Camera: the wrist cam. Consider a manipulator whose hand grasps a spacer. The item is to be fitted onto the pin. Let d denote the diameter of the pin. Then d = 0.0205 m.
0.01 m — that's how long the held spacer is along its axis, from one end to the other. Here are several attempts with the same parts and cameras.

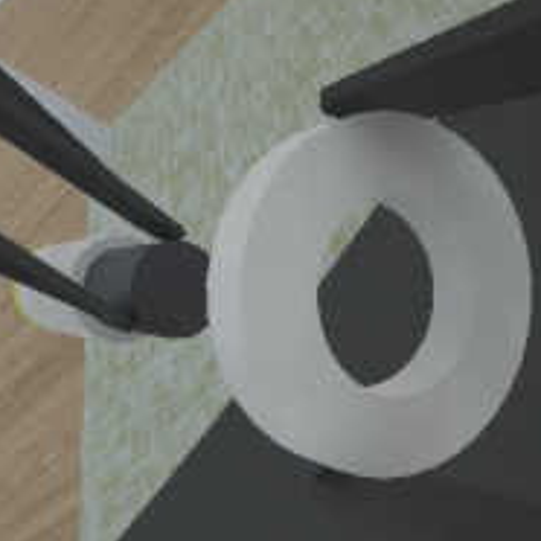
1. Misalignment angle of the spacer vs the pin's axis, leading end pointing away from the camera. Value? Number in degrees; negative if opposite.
0

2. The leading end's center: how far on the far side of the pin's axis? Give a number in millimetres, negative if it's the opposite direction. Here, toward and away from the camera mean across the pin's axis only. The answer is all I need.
0

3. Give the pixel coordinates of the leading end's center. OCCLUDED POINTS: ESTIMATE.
(361, 294)

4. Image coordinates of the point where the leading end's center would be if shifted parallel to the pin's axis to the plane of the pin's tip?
(177, 289)

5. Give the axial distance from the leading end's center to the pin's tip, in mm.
69

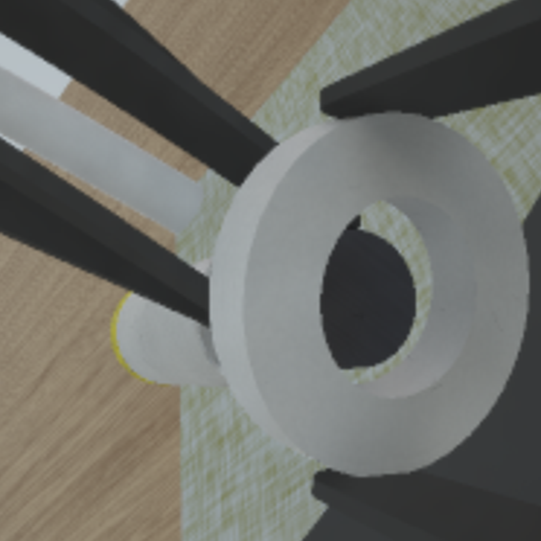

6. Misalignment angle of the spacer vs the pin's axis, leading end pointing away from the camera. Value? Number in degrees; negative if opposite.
-5

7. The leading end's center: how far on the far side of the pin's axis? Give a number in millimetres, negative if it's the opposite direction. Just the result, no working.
-5

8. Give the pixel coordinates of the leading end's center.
(361, 291)

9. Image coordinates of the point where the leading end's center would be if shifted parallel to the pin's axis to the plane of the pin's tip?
(328, 297)

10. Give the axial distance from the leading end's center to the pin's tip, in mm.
10

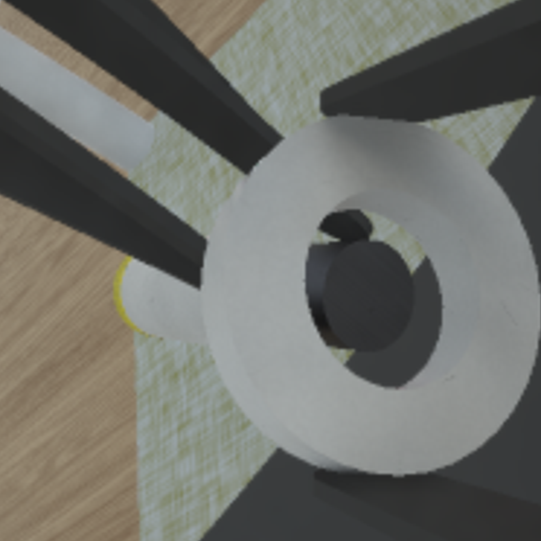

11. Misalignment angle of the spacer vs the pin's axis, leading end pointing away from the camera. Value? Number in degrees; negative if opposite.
7

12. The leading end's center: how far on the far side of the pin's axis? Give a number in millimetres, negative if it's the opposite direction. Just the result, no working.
-25

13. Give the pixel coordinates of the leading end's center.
(363, 301)

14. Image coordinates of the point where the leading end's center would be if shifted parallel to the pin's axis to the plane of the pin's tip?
(250, 296)

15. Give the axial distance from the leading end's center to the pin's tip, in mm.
35

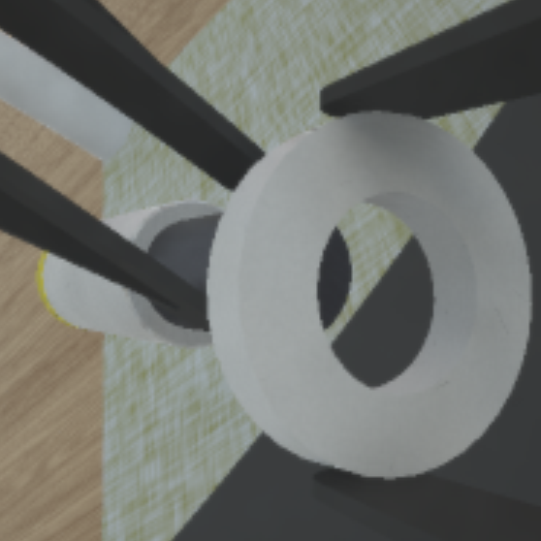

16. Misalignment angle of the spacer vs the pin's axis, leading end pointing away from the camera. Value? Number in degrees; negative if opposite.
0

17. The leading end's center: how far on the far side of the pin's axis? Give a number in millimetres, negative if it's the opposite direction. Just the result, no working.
4

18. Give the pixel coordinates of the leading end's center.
(361, 295)

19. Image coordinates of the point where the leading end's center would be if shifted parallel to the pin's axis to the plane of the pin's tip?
(315, 294)

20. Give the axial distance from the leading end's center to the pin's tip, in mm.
13

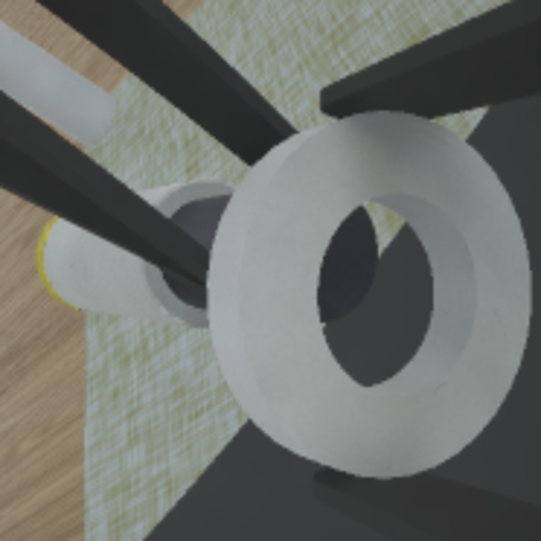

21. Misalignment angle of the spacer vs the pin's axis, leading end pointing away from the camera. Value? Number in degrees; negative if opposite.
2

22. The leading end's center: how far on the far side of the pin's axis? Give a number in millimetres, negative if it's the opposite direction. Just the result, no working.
0

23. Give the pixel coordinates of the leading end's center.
(361, 294)

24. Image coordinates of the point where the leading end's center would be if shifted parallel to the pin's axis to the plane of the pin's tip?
(321, 291)

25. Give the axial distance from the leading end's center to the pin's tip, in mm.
10

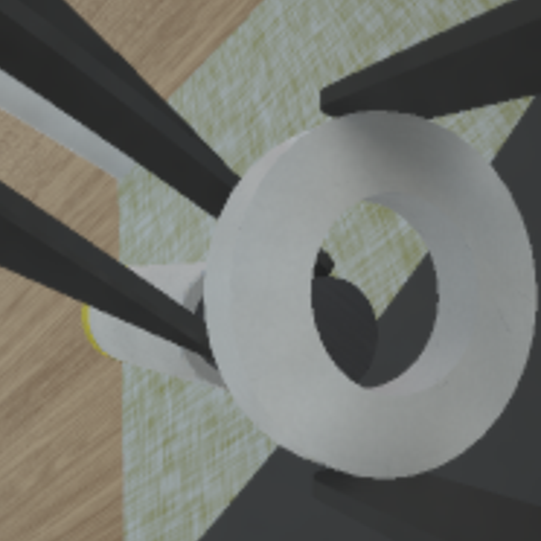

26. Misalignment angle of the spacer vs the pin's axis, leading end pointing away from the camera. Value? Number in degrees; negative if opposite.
4

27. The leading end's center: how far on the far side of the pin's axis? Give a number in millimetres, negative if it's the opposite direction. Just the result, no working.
-14

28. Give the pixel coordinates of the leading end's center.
(362, 295)

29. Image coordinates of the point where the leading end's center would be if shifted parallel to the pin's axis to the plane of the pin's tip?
(261, 292)

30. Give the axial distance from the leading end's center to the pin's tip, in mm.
30

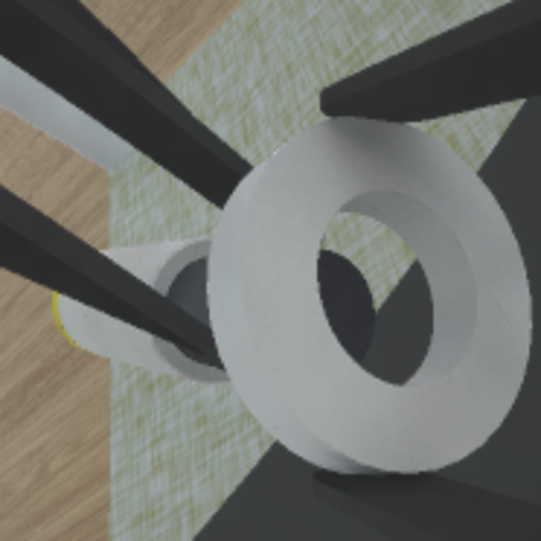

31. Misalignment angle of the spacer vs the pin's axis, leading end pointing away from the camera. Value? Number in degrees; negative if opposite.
0

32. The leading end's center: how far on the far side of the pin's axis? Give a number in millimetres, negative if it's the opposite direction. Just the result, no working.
-1

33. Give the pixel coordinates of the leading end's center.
(361, 302)

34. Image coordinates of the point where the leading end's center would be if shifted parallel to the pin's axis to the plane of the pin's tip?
(315, 300)

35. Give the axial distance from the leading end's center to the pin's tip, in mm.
12

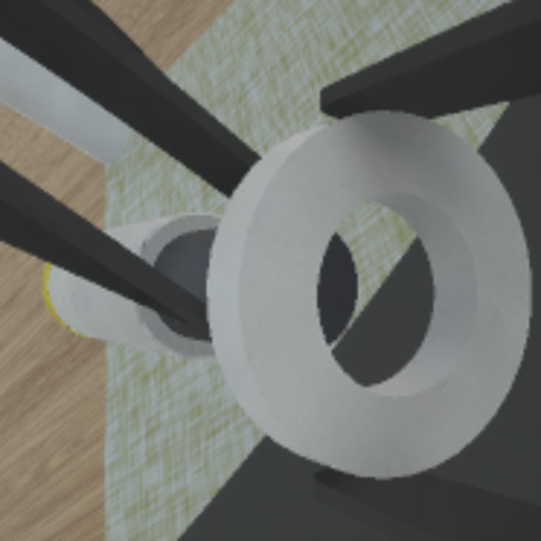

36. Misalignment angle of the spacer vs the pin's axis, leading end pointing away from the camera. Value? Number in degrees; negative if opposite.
0

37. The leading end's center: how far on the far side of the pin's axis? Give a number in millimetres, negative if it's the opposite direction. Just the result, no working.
2

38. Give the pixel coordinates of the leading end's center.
(361, 293)

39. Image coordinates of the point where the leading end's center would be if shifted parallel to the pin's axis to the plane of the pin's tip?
(311, 292)

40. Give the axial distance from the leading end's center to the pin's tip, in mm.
14
